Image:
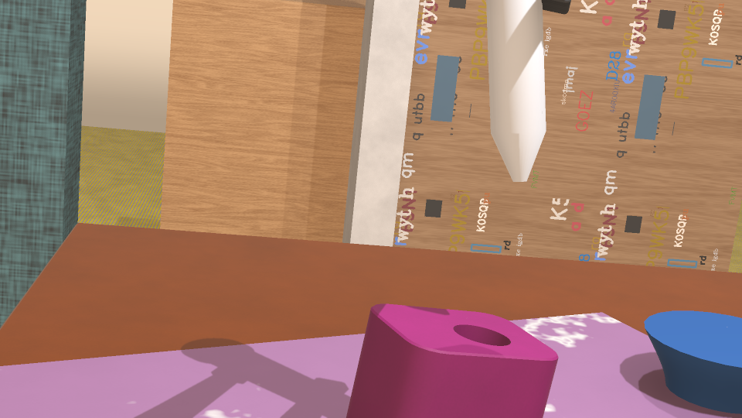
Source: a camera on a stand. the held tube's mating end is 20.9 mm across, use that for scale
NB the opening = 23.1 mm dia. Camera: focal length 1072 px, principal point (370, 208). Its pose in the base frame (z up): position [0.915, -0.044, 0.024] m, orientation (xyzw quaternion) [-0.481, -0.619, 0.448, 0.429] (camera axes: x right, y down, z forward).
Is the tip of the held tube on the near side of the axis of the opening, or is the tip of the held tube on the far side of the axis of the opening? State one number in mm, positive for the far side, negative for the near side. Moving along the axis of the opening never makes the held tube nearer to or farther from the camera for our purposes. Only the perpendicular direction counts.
0.9
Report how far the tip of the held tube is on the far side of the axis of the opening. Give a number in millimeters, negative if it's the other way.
0.9
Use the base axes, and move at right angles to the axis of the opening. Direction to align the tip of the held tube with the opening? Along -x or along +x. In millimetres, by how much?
+x, 0.9 mm
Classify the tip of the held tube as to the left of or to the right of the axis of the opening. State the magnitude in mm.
0.0 mm
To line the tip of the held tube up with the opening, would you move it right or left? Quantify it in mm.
0.0 mm
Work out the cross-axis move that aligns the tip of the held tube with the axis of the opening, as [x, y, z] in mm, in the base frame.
[0.9, 0.0, 0.1]
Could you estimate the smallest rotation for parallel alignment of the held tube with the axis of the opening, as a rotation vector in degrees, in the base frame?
[-15, 3, -1]
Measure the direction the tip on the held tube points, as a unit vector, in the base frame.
[0.12, 0.17, -0.98]
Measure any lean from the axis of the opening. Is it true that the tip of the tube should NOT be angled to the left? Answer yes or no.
no
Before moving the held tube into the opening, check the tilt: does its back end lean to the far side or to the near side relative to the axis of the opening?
Far side
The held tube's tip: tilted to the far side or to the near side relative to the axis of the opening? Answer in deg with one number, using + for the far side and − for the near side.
-3
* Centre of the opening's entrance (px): (482, 335)
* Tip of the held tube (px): (519, 181)
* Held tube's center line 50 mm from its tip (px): (515, 49)
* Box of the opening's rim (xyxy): [453, 324, 510, 345]
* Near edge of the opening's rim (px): (480, 342)
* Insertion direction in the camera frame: [-0.21, 0.96, 0.18]
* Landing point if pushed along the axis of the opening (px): (482, 334)
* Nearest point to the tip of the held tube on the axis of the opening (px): (519, 181)
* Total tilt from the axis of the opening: 16 deg
